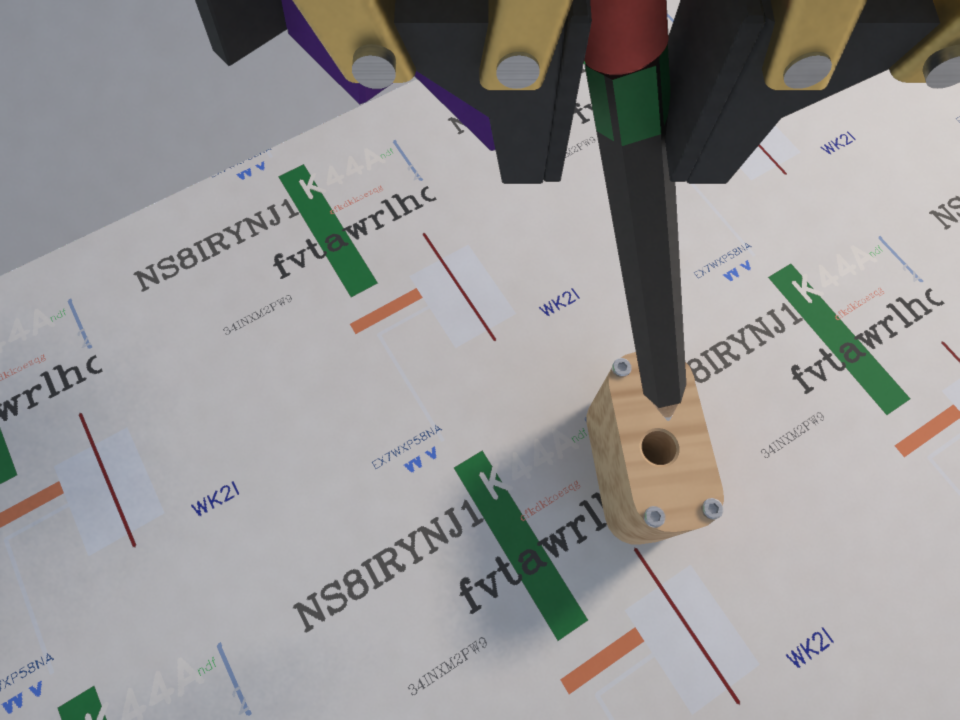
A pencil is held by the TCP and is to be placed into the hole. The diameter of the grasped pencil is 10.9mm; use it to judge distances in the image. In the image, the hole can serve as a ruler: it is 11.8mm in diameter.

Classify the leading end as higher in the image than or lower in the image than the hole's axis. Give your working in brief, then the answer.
Leading end at (668, 419), hole at (659, 447)
Gap along the axis ≈ 41.1 mm
Pushed straight in, it lands at (634, 451)
Its miss has a component of 3.8 px toward the bottom of the picture
Scale that way ≈ 2.94 px/mm
Offset = 3.8 / 2.94 = 1.3 mm
Answer: Lower
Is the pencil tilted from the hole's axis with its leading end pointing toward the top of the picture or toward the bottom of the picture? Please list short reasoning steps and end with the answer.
Leading end at (668, 419)
50 mm back along its center line: (656, 321)
If it were straight, that would be at (735, 354)
The difference has a component of 39.3 px toward the top of the picture
At about 4.47 px/mm, that's 39.3 / 4.47 = 8.8 mm
Its back end leans asin(8.8 / 50) = 10° that way, so its leading end points toward the bottom of the picture
Answer: Down
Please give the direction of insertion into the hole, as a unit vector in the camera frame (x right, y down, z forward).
[0.00, 0.35, 0.94]
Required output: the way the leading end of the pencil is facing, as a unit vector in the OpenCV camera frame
[0.29, 0.49, 0.82]
